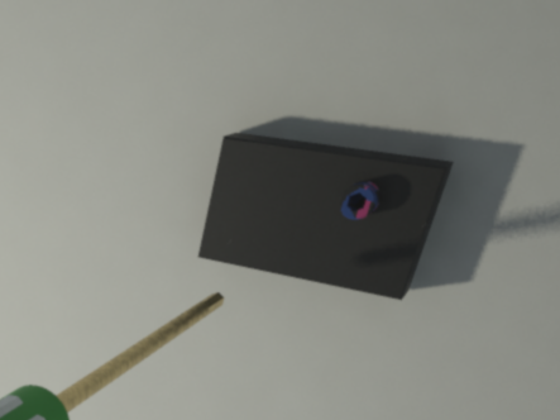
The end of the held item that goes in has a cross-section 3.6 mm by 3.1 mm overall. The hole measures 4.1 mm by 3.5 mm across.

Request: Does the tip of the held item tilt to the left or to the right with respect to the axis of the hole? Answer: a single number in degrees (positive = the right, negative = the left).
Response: +1.2

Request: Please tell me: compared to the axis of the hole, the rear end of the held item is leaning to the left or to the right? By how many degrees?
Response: Left, 1.2°

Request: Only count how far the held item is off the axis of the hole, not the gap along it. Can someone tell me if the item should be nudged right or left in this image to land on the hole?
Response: It should be nudged right.

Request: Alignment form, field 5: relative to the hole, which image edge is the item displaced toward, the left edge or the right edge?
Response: Left edge

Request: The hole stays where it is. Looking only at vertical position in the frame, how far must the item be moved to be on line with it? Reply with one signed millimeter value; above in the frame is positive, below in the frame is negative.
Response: +21.5 mm

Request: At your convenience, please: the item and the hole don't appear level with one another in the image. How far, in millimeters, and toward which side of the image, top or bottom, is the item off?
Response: Toward the bottom, 21.5 mm

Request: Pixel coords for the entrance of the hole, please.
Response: [356, 202]

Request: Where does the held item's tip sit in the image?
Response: [217, 299]

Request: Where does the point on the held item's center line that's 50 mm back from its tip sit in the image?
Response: [124, 362]

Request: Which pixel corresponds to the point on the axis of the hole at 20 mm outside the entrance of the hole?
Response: [336, 217]

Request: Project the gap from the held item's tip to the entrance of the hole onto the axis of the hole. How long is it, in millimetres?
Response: Can't tell exactly when looking along the axis: about 1 to 23 mm. A side view would help.

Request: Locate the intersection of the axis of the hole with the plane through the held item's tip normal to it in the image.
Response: [339, 214]

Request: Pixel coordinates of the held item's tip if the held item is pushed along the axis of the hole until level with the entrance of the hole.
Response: [239, 283]

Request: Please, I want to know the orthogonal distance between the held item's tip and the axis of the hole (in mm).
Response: 30.9 mm

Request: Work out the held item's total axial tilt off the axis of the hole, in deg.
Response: 1.3°
